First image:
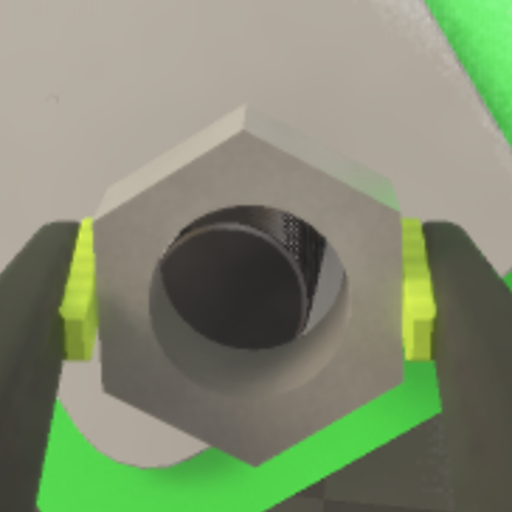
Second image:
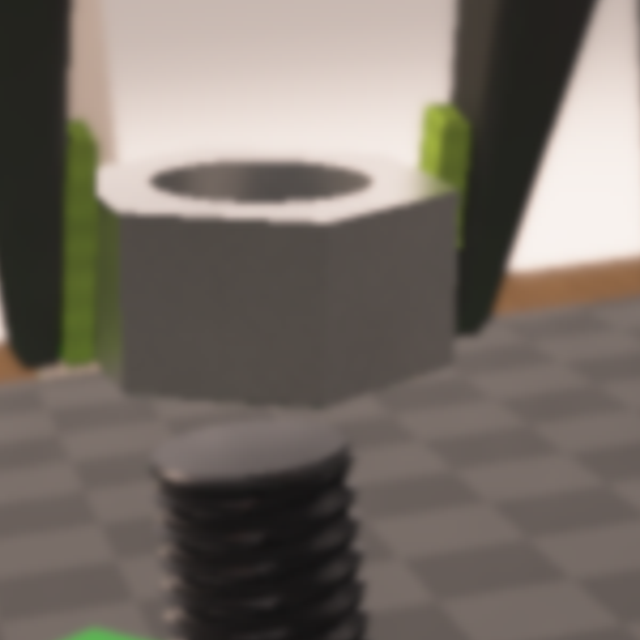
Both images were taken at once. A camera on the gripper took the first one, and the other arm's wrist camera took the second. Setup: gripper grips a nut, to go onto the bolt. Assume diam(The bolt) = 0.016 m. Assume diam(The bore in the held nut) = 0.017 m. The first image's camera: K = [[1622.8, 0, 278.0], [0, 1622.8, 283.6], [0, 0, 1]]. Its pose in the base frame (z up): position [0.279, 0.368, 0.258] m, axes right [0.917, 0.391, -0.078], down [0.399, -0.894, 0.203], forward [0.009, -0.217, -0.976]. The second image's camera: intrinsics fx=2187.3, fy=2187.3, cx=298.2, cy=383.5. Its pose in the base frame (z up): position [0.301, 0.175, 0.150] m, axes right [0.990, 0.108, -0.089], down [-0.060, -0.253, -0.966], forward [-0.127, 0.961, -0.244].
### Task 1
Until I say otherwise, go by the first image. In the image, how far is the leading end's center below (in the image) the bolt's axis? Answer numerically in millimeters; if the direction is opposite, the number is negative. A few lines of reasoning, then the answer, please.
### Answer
Leading end at [252, 262], bolt at [227, 302]
Gap along the axis ≈ 5.5 mm
Pushed straight on, it lands at [257, 251]
Its miss has a component of 52.4 px toward the top of the picture
Scale that way ≈ 10.24 px/mm
Offset = 52.4 / 10.24 = 5.1 mm
Final answer: -5.1
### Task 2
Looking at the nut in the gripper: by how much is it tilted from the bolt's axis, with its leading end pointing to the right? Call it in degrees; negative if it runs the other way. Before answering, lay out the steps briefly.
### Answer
Leading end at [252, 262]
10 mm back along its center line: [250, 291]
If it were straight, that would be at [241, 284]
The difference has a component of 9.0 px to the right
At about 11.58 px/mm, that's 9.0 / 11.58 = 0.8 mm
Its back end leans asin(0.8 / 10) = 5° that way, so its leading end points to the left
Final answer: -5
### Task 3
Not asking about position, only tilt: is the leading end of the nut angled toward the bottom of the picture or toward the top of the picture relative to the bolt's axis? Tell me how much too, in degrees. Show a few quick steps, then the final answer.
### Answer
Leading end at [252, 262]
10 mm back along its center line: [250, 291]
If it were straight, that would be at [241, 284]
The difference has a component of 7.8 px toward the bottom of the picture
At about 11.38 px/mm, that's 7.8 / 11.38 = 0.7 mm
Its back end leans asin(0.7 / 10) = 4° that way, so its leading end points toward the top of the picture
Final answer: up, 4°
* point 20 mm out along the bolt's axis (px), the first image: [201, 353]
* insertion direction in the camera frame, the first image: [0.08, -0.20, 0.98]
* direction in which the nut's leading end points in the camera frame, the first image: [0.00, -0.27, 0.96]
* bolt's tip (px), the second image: [249, 446]
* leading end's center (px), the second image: [261, 355]
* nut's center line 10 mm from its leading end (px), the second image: [261, 227]
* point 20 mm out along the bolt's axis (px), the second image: [223, 181]
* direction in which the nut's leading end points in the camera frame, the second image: [-0.01, 0.96, 0.29]
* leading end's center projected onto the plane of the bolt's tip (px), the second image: [267, 425]
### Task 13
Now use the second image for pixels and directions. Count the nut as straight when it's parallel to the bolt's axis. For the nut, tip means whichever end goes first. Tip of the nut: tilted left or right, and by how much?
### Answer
Left by 5°
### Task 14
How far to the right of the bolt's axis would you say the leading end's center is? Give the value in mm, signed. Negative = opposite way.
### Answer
1.5
